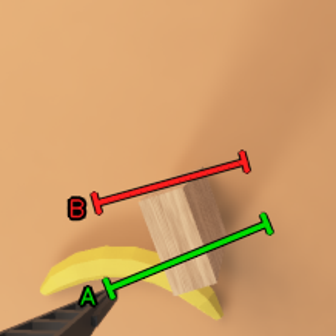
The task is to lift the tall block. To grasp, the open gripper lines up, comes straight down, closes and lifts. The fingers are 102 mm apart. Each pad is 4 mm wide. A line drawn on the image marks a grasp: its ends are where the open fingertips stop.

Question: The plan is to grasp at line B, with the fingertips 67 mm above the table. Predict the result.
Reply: It's held firmly, and lifts cleanly.
